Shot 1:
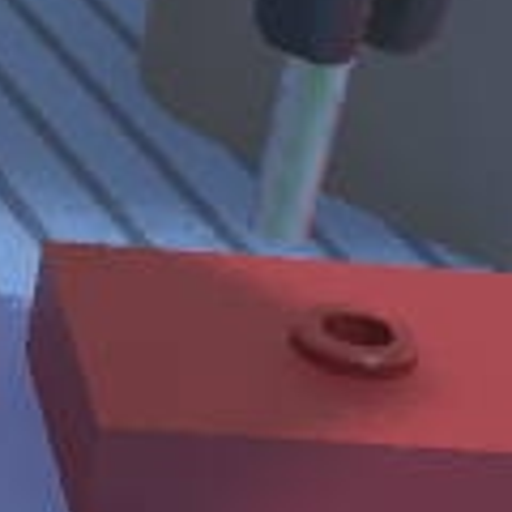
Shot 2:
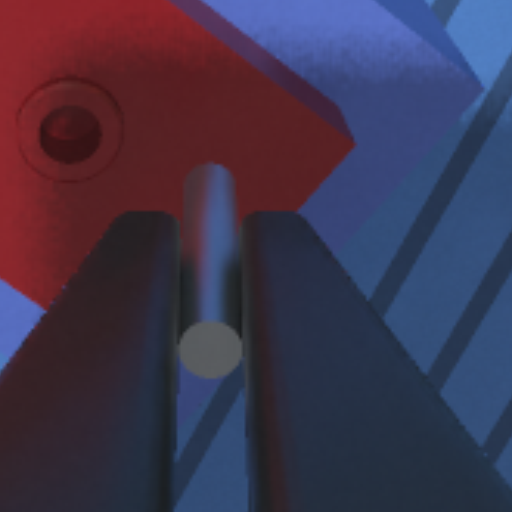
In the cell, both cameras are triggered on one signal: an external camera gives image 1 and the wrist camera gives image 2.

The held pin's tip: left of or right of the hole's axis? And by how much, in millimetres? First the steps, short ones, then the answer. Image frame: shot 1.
Leading end at (277, 230), hole at (358, 329)
Gap along the axis ≈ 10.6 mm
Pushed straight in, it lands at (253, 362)
Its miss has a component of 97.2 px left
Scale that way ≈ 13.56 px/mm
Offset = 97.2 / 13.56 = 7.2 mm
=> left, 7.2 mm
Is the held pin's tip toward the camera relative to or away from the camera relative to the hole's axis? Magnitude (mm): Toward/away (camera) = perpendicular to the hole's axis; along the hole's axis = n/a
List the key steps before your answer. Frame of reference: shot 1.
Shot 1: leading end at (277, 230), hole at (358, 329)
Shot 2: leading end at (209, 187), hole at (70, 134)
Let g be the gap along the axis, d the offset away from shot 1's camera, and s the offset to the right in shot 1
s ≈ -7.2 mm
In shot 1 it looks 5.8 mm out along the axis: 0.91 g + 0.42 d + 0.01 s = 5.8
In shot 2 it looks 11.4 mm across the axis (right is positive): -0.86 d - 0.51 s = 11.4
Solving: g = 10.6 mm, d = -9.0 mm
=> toward, 9.0 mm
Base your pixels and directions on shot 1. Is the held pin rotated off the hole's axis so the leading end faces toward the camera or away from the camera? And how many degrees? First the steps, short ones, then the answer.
If it were straight, the held pin would be seen about 67° from end-on
It's seen about 71° from end-on
Its rear end leans 71 - 67 = 4° away from the camera, so its leading end points toward the camera
=> toward, 4 deg
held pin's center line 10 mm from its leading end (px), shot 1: (309, 100)
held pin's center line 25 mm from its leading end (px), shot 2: (210, 328)
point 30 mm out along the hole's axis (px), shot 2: (81, 287)
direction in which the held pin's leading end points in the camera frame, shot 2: [0.02, -0.29, 0.96]
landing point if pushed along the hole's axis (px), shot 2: (197, 140)
